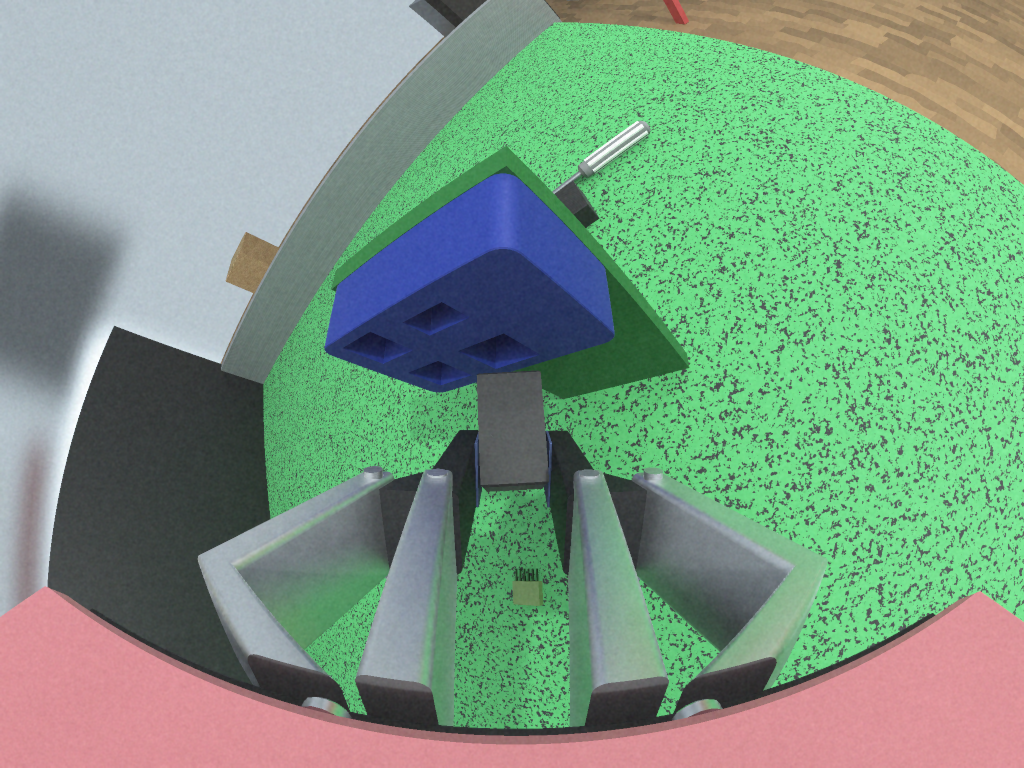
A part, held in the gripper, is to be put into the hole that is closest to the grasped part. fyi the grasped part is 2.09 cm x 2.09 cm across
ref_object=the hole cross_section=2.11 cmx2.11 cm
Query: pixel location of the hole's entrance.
(499, 352)
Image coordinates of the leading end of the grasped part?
(508, 381)
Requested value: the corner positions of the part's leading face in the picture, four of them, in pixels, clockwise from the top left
(479, 373), (538, 370), (535, 389), (483, 391)
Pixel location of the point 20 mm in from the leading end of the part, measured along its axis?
(511, 437)
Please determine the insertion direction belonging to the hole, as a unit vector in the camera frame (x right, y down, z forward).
[-0.01, -0.94, 0.35]
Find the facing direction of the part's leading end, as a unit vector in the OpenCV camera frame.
[-0.05, -0.94, 0.33]
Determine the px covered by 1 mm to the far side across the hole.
1.2
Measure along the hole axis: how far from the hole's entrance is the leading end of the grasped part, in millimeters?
10.7 mm
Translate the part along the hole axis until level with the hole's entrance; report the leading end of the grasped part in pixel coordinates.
(508, 354)
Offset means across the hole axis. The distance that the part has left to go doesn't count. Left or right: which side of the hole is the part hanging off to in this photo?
right
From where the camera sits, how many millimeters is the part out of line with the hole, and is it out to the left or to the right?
3.3 mm, to the right
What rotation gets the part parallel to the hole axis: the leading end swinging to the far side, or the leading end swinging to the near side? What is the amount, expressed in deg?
1.5 degrees to the far side
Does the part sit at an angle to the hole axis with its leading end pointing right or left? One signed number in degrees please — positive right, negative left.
-2.5
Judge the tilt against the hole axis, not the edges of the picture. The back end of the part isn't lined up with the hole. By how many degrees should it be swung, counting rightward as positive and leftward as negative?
-2.5°
